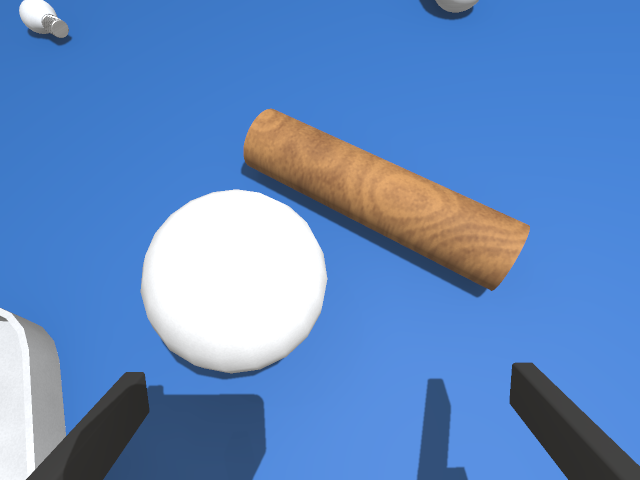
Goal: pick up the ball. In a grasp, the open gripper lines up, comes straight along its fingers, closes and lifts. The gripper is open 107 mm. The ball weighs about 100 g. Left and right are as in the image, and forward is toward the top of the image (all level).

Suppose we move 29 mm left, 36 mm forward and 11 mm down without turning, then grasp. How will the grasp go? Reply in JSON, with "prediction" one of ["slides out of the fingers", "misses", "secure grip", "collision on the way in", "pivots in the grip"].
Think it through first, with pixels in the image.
Open fingertips: [102, 291] and [394, 283]
Their height above the table: 42 mm
Way in: clear.
The fingers overlap it by 25 mm from their tips.
Width at the pads: 64 mm
Once gripped, the pads press on it about 15° from head-on.
Weight: about 100 g
Center of mass: [238, 279]
The pads can hold that.
Answer: {"prediction": "secure grip"}

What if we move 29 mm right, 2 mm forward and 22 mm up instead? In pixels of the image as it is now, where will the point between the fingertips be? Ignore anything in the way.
[446, 366]

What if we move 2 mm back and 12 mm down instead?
[328, 398]

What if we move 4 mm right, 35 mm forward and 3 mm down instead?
[338, 281]
